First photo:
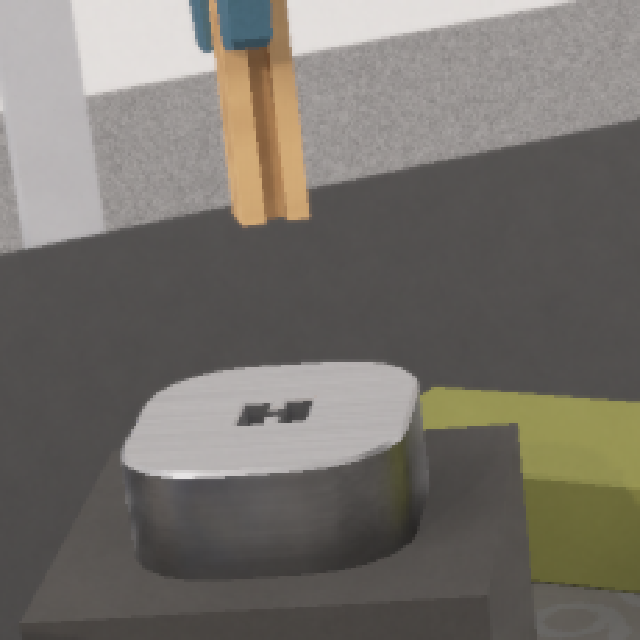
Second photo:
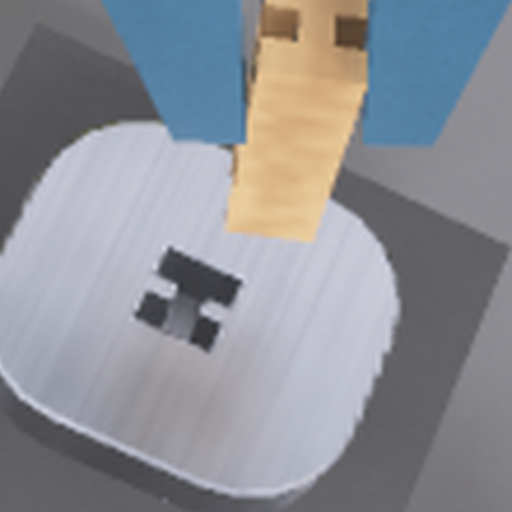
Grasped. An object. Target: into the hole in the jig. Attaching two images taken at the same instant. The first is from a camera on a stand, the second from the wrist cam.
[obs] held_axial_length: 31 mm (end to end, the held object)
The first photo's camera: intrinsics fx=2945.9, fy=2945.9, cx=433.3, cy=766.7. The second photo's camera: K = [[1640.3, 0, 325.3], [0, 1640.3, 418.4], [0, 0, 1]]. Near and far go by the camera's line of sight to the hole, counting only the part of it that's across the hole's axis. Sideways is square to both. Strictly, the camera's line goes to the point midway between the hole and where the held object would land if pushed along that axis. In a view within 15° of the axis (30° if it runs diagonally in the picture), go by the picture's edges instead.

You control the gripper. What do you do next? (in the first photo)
Swing the object's top 4° toward the camera, pivoting on its tip. Turn it 18° clockwise, as seen from its top. Shift the object 3 mm left and 4 mm away from the camera. Then slide it straight in.
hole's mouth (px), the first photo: (274, 411)
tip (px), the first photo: (271, 216)
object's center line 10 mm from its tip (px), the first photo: (261, 132)
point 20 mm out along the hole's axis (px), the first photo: (254, 255)
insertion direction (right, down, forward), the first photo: [0.10, 0.90, 0.42]
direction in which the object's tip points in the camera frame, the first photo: [0.09, 0.93, 0.36]
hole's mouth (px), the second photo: (189, 297)
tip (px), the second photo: (272, 196)
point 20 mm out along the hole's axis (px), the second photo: (214, 231)
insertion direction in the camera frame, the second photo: [-0.20, 0.24, 0.95]
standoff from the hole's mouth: 26 mm
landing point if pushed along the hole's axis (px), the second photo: (232, 285)
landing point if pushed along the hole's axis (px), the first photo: (296, 419)
